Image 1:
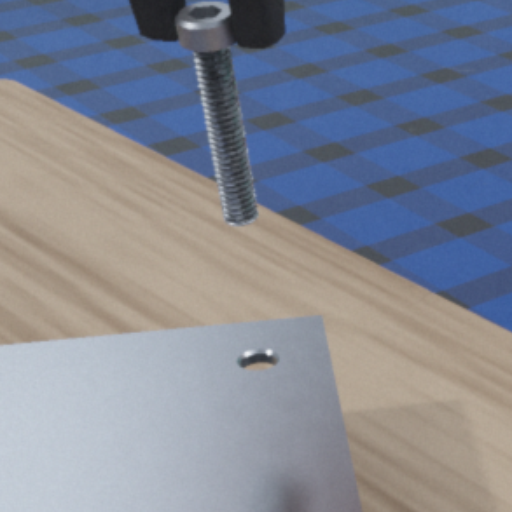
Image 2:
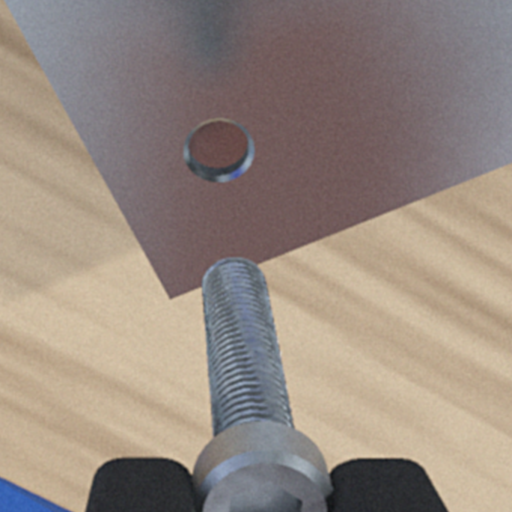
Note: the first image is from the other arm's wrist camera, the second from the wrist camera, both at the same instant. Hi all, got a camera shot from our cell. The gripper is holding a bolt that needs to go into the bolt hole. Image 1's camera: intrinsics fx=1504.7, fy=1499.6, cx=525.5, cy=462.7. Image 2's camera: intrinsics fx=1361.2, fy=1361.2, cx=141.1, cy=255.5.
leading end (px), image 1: (241, 218)
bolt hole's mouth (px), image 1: (258, 359)
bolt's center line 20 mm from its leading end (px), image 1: (222, 109)
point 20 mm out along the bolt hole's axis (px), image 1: (246, 257)
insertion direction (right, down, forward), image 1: [0.00, 0.83, 0.55]
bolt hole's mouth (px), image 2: (218, 150)
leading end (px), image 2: (234, 285)
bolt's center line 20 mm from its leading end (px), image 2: (248, 394)
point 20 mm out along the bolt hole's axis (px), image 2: (227, 244)
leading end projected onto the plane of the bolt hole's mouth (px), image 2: (220, 151)
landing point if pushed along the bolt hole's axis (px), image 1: (257, 359)
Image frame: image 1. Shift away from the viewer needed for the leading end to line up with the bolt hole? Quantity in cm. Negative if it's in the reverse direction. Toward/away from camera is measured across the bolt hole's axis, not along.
0.0
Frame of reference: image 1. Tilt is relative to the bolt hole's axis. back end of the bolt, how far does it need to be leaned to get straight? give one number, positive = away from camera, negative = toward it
+6.6°
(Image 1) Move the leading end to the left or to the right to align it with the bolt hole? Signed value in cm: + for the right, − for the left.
0.0
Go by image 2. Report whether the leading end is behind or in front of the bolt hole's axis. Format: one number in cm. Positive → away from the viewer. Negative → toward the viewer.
0.0
